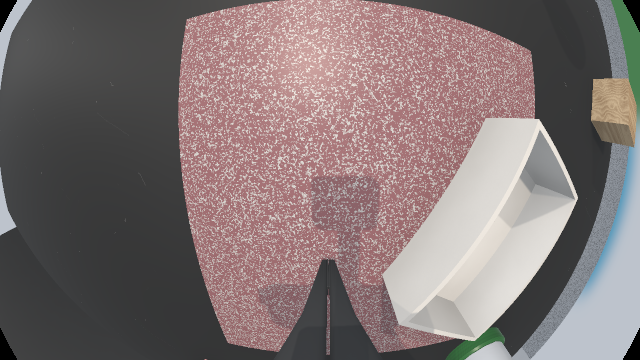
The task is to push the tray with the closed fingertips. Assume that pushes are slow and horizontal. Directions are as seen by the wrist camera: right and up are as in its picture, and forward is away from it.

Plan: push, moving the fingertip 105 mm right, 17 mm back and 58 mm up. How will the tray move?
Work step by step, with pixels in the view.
The push goes from [328, 262] to [477, 177].
In the view, it goes mostly right.
The center of mass is at [488, 236]. Projected to the push's height, it's at [478, 229].
The push's line passes above the center of mass.
Pushing right, above the center of mass, turns it clockwise.
Answer: It slides, and turns clockwise by about 15° (seen from above).

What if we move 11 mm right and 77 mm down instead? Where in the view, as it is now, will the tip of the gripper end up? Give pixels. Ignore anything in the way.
[340, 344]
